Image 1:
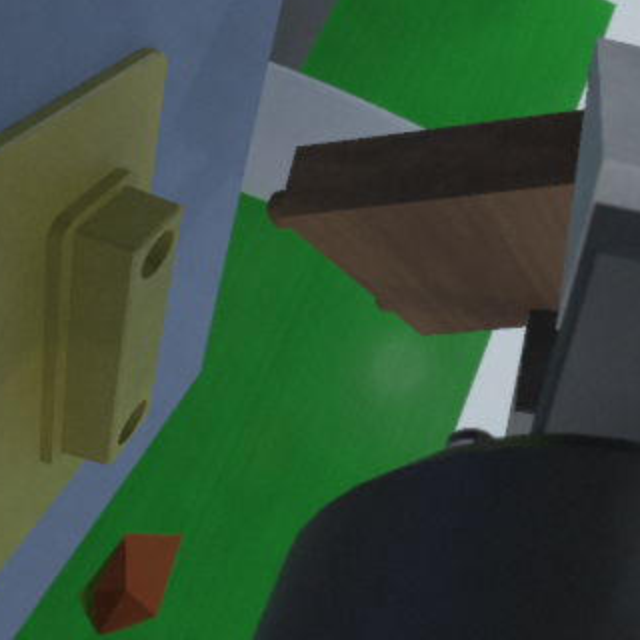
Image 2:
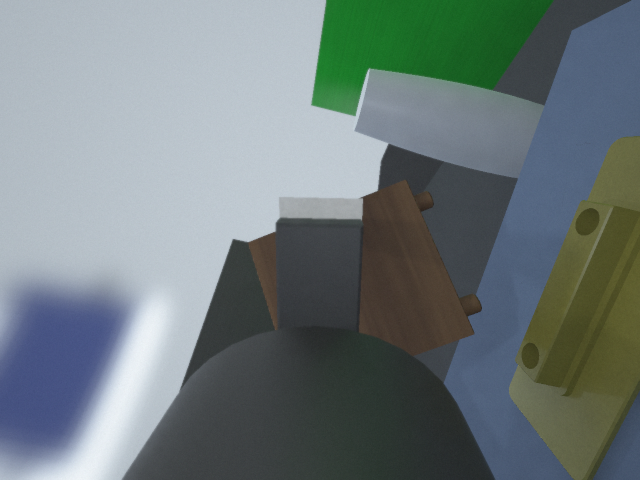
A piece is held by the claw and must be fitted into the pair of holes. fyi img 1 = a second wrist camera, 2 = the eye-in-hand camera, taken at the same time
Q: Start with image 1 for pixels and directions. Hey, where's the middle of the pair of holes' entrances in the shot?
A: (144, 346)
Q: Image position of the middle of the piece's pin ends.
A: (335, 259)
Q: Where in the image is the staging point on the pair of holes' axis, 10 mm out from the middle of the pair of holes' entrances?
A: (210, 367)
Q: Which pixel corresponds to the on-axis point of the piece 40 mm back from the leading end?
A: (533, 238)
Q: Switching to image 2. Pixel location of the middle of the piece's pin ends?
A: (453, 248)
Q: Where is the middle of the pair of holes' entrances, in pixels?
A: (557, 292)
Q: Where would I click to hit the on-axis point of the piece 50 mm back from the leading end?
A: (324, 296)
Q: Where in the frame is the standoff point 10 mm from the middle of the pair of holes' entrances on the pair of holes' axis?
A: (523, 284)
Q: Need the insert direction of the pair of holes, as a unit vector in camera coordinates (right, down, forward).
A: [0.97, 0.22, 0.07]
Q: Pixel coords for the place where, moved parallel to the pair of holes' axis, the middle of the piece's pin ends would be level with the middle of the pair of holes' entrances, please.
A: (500, 259)
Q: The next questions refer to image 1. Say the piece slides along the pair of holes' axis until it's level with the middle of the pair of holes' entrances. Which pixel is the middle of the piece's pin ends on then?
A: (243, 225)
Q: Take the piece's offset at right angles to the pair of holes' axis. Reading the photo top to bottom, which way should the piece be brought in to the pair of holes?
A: Toward the bottom
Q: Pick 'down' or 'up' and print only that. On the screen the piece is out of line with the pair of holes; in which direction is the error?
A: up
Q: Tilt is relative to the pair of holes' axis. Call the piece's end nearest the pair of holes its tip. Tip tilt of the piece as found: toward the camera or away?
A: As found, the tip is tilted 28° away from the camera.
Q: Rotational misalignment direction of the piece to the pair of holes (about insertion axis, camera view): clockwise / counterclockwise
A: counterclockwise
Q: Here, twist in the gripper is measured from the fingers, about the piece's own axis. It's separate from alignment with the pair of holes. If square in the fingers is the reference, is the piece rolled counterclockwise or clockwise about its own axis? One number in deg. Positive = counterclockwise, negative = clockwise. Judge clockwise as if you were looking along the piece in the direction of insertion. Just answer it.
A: 26
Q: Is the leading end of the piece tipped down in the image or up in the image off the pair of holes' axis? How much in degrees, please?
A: Down, 21°
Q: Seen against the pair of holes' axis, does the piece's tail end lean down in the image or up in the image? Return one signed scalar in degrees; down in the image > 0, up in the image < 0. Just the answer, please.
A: -21
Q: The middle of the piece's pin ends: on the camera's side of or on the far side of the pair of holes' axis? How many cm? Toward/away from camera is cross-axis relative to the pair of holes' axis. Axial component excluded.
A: Far side, 2.0 cm
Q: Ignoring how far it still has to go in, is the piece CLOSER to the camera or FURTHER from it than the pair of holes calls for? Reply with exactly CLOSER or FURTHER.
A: FURTHER
